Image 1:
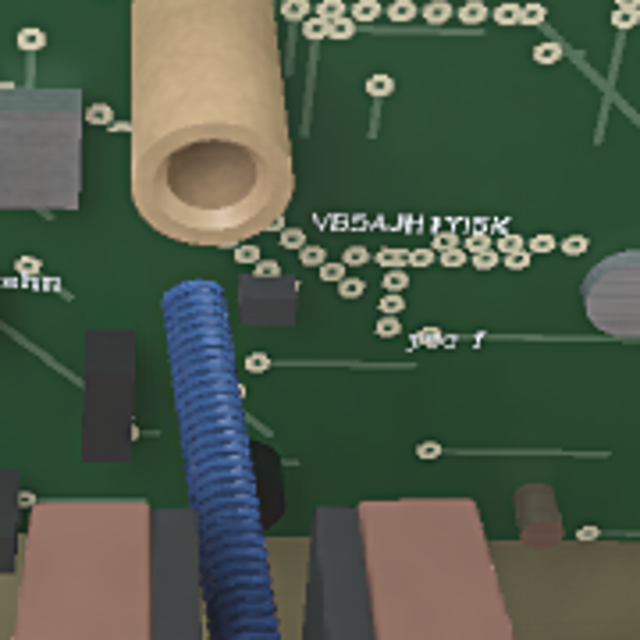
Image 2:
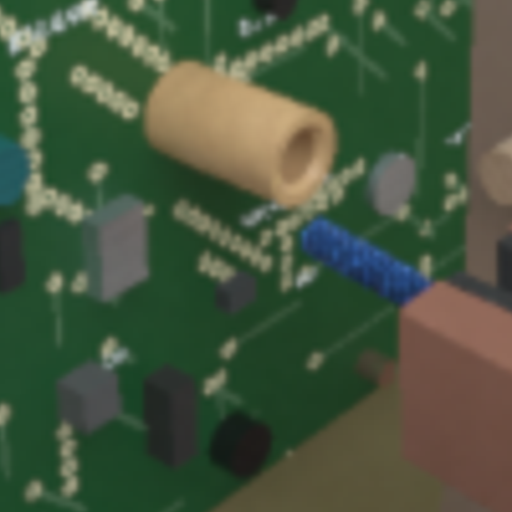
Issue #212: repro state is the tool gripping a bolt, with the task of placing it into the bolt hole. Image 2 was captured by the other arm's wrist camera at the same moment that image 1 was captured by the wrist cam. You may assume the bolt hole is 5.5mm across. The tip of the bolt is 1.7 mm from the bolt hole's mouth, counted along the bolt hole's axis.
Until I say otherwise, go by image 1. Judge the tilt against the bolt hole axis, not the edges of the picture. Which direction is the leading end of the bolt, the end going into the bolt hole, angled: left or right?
left

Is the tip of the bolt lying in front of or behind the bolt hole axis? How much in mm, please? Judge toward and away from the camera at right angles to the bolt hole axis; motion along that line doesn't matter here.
Behind, 7 mm

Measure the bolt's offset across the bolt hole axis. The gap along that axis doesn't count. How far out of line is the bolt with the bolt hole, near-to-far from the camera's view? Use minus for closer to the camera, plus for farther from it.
+7 mm

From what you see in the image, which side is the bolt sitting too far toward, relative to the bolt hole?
The left

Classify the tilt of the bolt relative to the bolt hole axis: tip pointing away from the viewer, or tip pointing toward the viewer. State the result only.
Toward

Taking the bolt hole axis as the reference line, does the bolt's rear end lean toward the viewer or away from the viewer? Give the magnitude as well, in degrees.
Away, 12.3 degrees
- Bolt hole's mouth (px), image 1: (212, 185)
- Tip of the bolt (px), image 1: (193, 296)
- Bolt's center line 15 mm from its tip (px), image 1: (228, 529)
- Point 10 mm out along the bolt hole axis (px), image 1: (220, 308)
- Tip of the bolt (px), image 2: (311, 234)
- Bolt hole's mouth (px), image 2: (303, 159)
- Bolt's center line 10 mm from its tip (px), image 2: (394, 281)
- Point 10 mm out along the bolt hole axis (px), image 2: (382, 193)
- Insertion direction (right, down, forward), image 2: [-0.78, -0.29, 0.55]
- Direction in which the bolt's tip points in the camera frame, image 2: [-0.83, -0.43, 0.36]
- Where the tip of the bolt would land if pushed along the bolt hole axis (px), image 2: (298, 228)
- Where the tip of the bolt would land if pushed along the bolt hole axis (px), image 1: (192, 276)

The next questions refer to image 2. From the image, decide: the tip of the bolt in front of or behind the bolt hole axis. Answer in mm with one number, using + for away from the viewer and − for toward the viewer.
4

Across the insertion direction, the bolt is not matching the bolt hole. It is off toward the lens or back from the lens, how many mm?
Back from the lens, 4 mm.

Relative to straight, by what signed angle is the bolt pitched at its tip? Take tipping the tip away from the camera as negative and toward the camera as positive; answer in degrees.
+12.3°

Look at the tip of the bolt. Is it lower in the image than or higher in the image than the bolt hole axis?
Lower

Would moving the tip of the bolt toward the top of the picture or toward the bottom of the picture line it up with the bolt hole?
Up
